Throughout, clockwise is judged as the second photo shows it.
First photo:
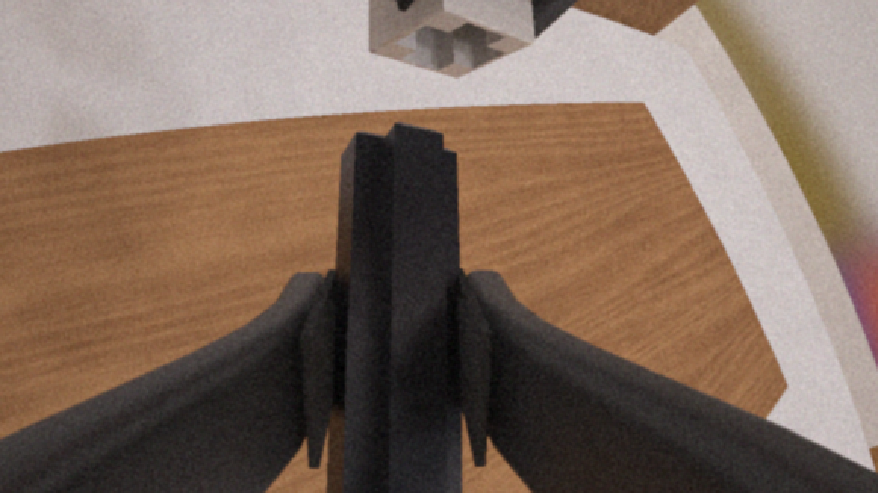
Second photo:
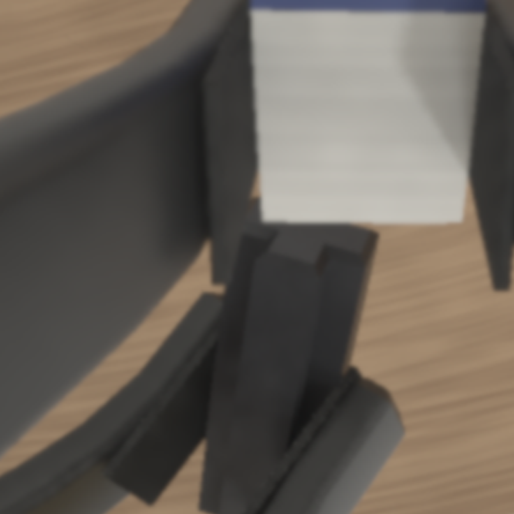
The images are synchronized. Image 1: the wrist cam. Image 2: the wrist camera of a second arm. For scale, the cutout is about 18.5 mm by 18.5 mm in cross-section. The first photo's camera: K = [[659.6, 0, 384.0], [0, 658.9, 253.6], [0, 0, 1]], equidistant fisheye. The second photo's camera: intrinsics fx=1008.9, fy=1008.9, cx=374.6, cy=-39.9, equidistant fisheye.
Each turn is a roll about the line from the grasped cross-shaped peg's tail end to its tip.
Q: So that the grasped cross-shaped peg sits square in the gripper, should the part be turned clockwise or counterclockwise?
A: clockwise
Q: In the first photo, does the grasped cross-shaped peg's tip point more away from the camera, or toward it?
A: away
